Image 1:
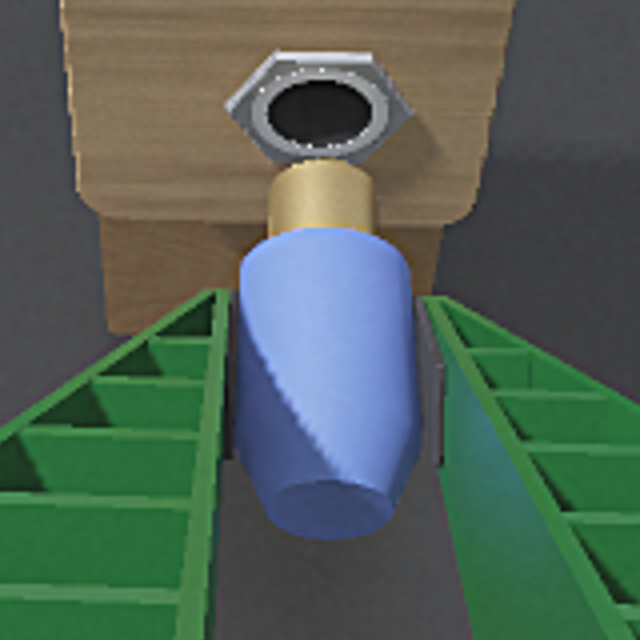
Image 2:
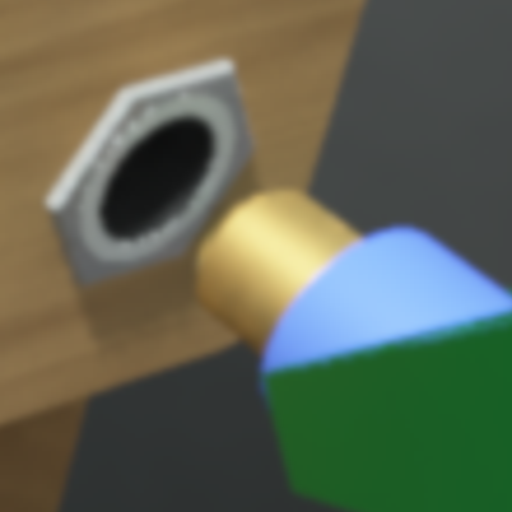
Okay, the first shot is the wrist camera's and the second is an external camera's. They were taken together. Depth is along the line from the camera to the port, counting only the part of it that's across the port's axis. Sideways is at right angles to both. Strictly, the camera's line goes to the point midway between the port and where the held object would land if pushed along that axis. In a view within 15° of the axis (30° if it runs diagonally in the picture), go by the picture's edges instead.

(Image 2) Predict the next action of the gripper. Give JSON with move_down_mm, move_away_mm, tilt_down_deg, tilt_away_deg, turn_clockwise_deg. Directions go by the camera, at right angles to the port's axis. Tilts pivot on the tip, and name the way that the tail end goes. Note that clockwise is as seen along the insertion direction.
{"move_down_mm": 0.1, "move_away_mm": -0.1, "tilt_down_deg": 0, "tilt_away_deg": 0, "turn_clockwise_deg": 0}
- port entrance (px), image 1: x=319, y=114
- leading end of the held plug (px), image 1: x=322, y=180
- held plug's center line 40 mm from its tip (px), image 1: x=329, y=496
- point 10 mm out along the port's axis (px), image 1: x=321, y=176
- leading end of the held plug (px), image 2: x=239, y=241
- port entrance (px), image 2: x=157, y=179
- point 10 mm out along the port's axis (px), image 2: x=233, y=237
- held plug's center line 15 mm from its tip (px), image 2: x=360, y=334
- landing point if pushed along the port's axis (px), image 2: x=158, y=179
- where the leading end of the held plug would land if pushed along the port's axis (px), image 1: x=320, y=114
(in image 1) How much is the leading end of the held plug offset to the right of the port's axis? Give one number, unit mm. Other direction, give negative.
0.1
